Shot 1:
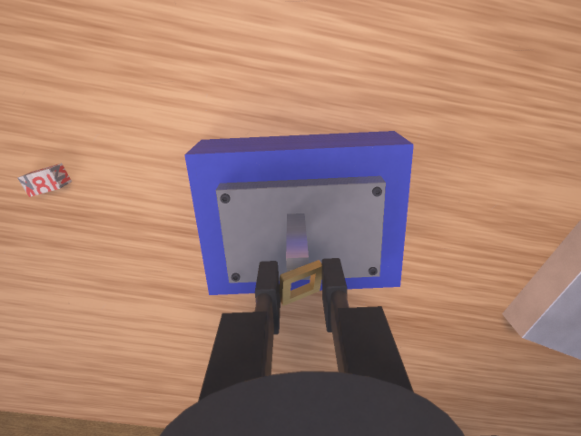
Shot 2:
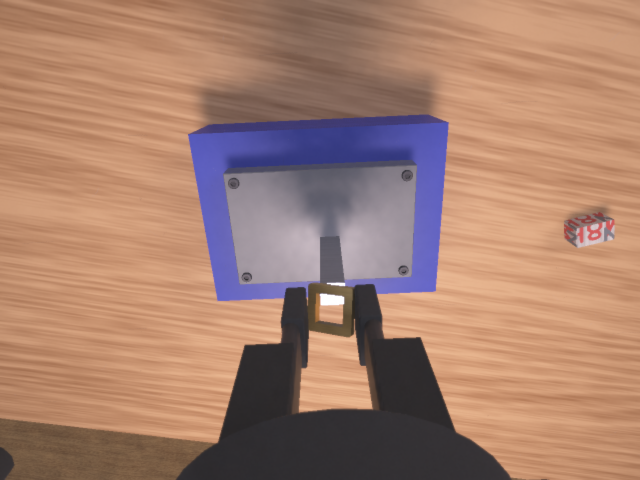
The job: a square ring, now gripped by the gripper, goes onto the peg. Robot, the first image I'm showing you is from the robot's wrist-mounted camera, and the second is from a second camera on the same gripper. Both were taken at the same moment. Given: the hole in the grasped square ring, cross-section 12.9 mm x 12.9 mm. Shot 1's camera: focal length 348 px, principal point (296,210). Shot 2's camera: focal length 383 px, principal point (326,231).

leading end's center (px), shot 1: (298,279)
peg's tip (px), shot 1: (297,267)
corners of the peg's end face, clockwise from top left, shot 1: (286,258), (308,257), (309,276), (287,277)
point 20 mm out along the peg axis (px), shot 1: (298,291)
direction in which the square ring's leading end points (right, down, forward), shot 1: [-0.45, -0.63, 0.64]
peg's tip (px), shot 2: (332,294)
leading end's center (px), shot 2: (332,308)
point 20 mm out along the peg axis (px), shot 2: (334,319)
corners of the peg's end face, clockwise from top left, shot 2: (320,283), (344,282), (345,303), (321,305)
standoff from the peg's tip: 11.2 mm
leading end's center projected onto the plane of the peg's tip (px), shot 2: (332,294)
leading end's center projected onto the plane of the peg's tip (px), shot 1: (298,267)
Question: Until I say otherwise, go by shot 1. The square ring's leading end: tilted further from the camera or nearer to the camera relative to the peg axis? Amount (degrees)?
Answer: nearer, 22°
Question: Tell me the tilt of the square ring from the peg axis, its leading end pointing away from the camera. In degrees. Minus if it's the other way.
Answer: -22
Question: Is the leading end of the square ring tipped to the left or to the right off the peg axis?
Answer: left
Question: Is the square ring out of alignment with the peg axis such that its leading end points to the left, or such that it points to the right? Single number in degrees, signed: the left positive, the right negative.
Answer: 25
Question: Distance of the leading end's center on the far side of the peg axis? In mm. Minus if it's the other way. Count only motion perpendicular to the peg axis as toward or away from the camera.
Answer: -0.1
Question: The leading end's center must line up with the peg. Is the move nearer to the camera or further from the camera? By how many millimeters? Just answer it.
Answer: further, 0.1 mm
